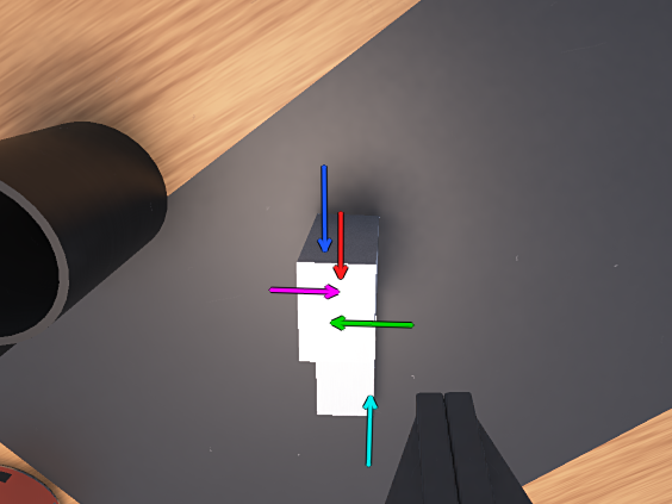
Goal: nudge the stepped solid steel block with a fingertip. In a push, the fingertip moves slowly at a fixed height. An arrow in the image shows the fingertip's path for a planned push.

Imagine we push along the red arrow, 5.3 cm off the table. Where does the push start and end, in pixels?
From [340, 213] to [340, 276]

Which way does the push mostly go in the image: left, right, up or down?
down

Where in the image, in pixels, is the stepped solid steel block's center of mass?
[343, 302]

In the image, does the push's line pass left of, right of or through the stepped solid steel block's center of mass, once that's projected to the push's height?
Through it

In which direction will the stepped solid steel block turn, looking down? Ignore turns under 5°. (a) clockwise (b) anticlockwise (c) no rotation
c
